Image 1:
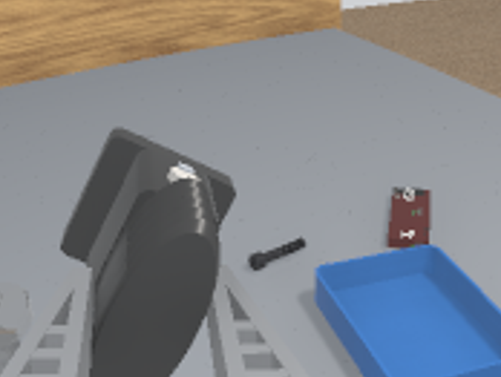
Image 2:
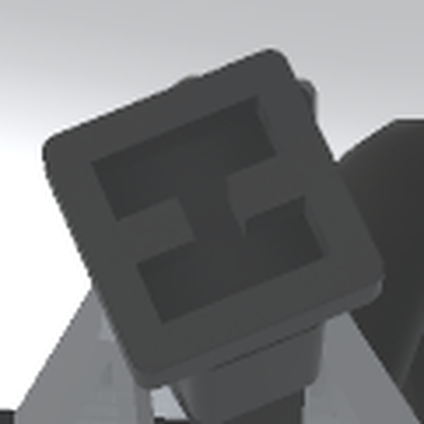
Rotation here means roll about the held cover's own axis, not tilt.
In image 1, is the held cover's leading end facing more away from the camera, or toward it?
Away

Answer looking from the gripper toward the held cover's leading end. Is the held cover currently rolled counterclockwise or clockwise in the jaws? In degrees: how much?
26.1 degrees clockwise
